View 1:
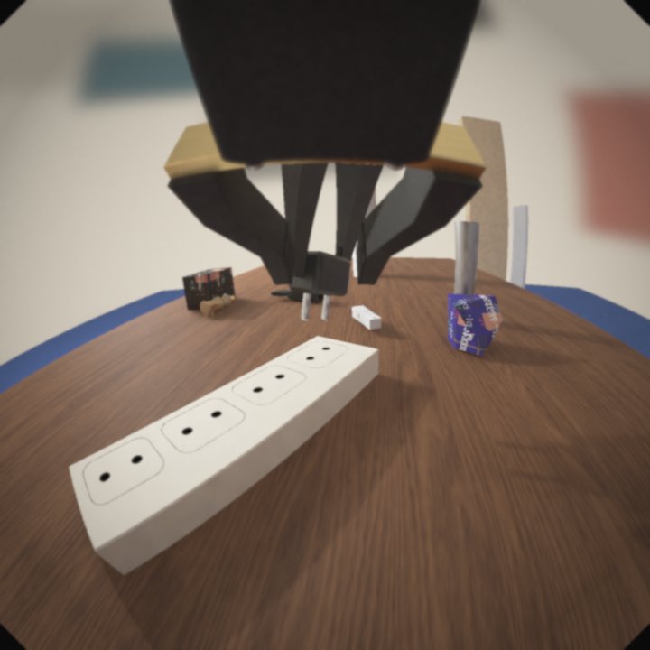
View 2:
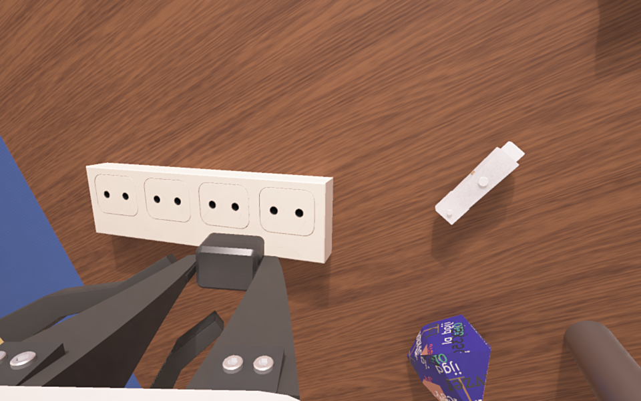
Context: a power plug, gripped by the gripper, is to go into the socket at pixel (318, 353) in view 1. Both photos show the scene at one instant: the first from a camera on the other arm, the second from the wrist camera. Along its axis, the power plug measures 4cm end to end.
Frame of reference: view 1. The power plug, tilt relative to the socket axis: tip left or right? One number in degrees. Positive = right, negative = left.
-11
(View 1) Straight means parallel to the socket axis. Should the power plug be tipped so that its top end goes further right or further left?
left
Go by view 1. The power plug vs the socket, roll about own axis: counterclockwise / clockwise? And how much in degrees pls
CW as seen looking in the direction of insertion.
4° clockwise
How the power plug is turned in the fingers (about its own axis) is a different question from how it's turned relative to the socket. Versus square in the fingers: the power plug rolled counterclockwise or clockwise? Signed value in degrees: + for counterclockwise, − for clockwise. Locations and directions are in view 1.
-4
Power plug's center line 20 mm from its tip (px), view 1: (318, 287)
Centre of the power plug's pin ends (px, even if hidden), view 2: (243, 241)
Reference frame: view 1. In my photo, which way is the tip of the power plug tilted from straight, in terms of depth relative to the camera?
Toward the camera
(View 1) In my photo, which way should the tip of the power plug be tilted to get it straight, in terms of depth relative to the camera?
Away from the camera
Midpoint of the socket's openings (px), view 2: (286, 211)
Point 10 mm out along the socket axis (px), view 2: (280, 215)
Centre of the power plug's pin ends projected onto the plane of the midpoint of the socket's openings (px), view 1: (318, 366)
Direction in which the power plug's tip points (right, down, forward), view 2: [0.02, -0.27, 0.96]
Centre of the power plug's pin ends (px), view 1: (314, 319)
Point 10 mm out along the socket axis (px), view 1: (317, 340)
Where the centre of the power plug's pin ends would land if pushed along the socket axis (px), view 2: (265, 226)
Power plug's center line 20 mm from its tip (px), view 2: (235, 254)
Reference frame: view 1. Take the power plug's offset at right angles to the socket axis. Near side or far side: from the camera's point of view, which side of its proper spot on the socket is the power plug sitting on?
Near side
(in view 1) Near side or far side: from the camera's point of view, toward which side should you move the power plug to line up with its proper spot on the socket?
Far side
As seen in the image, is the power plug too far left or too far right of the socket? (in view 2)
Too far left
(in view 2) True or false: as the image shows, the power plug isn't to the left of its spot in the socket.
False
